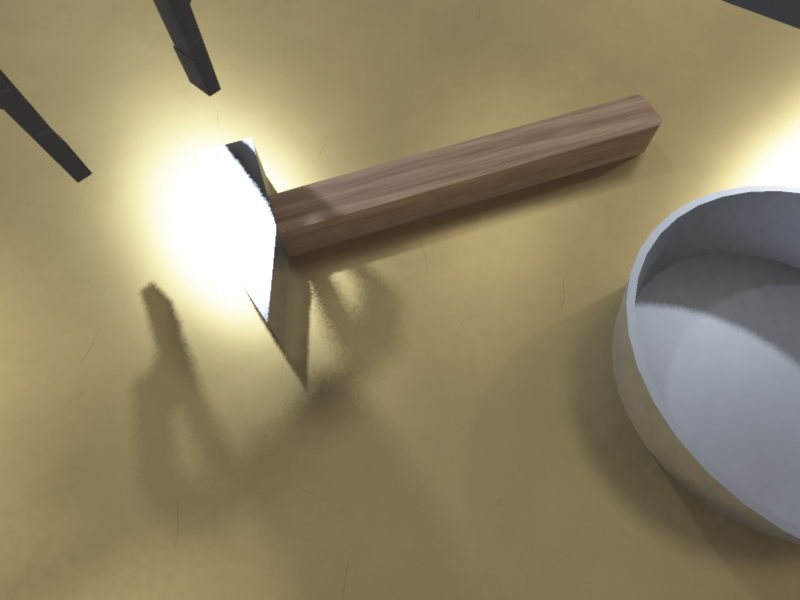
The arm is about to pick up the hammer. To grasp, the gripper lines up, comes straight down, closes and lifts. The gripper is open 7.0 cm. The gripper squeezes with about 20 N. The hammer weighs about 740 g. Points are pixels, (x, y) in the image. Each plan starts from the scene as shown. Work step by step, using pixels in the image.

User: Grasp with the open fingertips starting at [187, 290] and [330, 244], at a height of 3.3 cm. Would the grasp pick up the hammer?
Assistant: Way in: clear.
Between the pads: nothing. They close 0.3 cm short of it.
Answer: No

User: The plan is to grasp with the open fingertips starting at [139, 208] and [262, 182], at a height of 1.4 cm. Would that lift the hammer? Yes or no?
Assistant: Way in: a finger hits the hammer at [253, 152].
Answer: No
